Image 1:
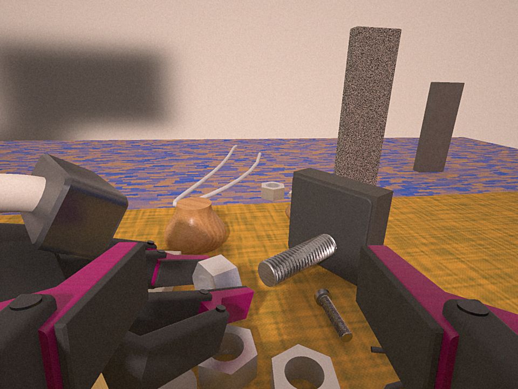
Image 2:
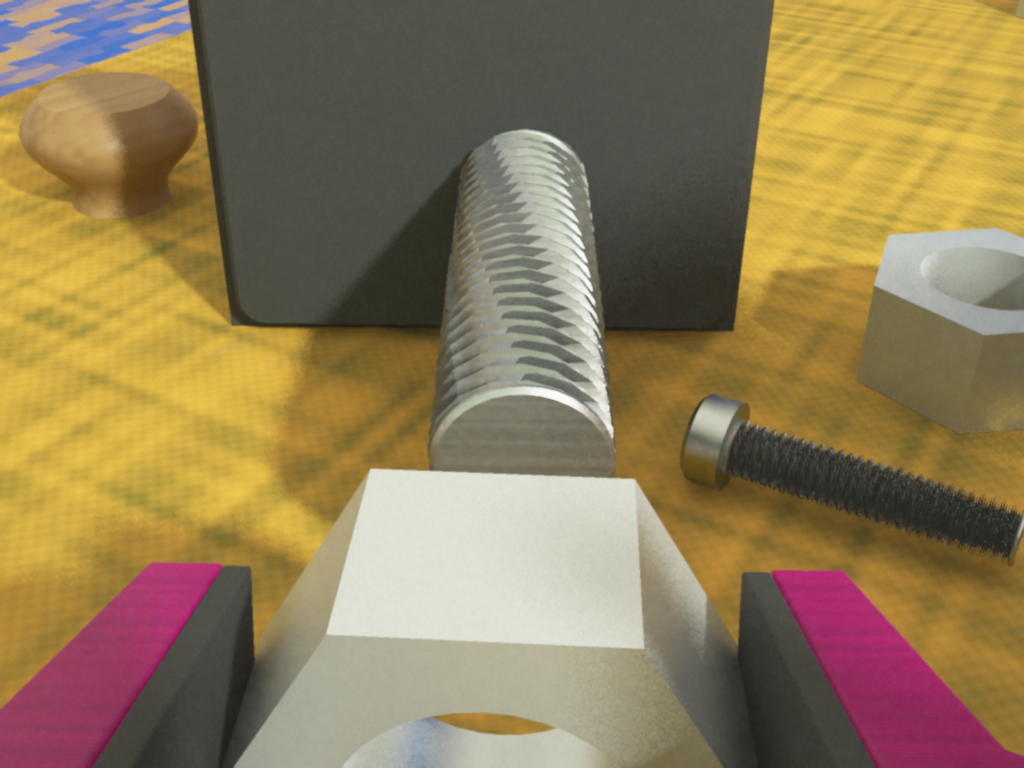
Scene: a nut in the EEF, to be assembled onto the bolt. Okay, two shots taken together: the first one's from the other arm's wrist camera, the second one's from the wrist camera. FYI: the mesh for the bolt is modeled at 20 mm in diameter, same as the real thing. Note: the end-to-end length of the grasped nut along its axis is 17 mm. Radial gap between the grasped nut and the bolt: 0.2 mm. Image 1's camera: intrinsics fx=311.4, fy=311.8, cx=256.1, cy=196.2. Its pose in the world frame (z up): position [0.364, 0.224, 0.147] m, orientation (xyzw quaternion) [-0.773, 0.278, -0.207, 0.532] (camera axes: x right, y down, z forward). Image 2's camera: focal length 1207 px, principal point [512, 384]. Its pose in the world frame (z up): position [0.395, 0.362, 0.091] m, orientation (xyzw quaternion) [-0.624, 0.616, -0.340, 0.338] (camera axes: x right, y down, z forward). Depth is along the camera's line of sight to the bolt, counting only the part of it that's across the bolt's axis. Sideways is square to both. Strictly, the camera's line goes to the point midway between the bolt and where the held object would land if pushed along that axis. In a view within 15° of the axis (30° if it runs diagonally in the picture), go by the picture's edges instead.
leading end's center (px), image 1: [228, 281]
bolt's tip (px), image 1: [266, 274]
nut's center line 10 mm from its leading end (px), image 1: [215, 287]
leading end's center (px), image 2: [501, 641]
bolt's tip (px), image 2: [522, 468]
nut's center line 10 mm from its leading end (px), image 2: [492, 741]
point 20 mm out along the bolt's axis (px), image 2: [522, 604]
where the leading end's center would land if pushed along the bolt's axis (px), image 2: [506, 412]
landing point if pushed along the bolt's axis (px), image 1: [264, 265]
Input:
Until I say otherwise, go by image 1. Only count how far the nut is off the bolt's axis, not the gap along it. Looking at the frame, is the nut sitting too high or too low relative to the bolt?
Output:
Too high
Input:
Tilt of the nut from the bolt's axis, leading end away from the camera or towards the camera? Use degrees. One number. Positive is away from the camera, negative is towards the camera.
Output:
-1
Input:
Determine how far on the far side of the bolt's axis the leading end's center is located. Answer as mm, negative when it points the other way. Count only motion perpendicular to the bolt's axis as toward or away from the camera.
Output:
-3.4
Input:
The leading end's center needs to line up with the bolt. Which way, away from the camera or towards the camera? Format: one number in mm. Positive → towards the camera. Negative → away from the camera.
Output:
-3.4
